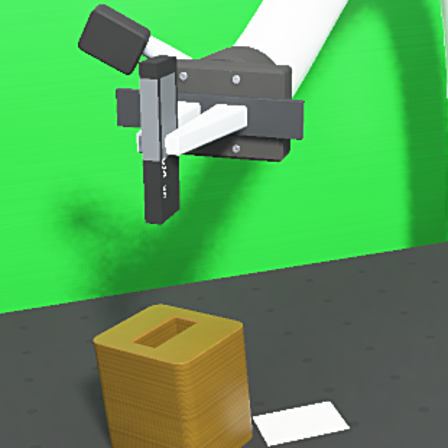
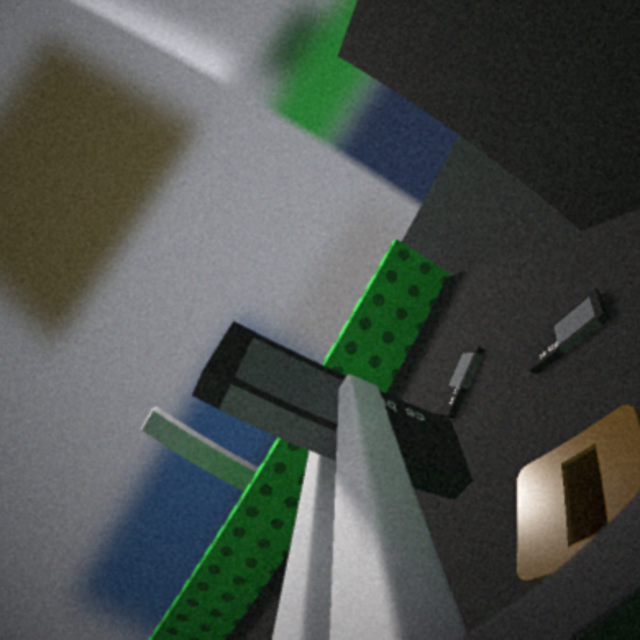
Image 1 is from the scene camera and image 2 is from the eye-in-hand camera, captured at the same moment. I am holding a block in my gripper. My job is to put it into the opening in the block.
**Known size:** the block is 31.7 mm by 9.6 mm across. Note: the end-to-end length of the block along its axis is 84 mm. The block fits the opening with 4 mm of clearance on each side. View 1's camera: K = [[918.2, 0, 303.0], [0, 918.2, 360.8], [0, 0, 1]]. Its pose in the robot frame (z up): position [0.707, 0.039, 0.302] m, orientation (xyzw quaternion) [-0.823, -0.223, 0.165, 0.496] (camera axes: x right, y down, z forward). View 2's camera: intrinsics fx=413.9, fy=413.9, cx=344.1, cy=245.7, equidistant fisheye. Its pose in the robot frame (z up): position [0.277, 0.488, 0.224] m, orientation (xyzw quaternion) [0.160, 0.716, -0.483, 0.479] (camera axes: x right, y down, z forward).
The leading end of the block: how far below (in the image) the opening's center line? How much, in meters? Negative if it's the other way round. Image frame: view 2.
0.0070
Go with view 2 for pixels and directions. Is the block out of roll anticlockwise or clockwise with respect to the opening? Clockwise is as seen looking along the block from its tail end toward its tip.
Anticlockwise
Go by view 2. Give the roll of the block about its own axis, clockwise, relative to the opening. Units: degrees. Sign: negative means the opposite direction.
-21
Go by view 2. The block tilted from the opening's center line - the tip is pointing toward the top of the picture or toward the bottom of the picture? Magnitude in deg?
5° up
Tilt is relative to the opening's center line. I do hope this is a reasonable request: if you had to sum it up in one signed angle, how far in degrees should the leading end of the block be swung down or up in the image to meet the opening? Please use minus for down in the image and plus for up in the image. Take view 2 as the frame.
-5°
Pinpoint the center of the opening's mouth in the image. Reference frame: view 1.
(165, 330)
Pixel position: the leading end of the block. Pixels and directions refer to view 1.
(163, 216)
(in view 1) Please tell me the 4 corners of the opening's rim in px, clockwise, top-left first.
(131, 340), (174, 315), (197, 320), (154, 346)
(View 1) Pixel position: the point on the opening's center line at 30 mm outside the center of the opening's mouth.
(159, 283)
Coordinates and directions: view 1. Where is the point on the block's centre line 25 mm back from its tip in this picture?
(161, 171)
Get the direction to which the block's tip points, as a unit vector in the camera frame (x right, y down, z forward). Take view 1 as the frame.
[-0.03, 0.90, 0.42]
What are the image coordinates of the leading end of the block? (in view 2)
(453, 457)
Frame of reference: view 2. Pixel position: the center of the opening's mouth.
(583, 494)
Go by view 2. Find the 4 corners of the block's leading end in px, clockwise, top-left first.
(451, 420), (474, 480), (455, 500), (437, 439)
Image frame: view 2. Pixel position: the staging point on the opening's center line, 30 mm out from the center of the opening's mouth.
(539, 475)
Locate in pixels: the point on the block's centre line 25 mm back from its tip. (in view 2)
(390, 434)
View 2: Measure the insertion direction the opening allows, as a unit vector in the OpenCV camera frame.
[0.84, 0.54, 0.08]
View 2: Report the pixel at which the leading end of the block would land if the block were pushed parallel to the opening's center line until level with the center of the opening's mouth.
(575, 508)
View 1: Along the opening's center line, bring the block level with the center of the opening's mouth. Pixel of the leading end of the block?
(177, 328)
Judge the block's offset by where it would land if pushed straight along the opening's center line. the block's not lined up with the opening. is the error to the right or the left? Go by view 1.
to the right
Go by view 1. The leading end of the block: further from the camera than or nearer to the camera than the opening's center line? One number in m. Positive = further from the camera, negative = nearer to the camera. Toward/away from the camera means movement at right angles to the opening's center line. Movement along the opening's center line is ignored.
0.0003
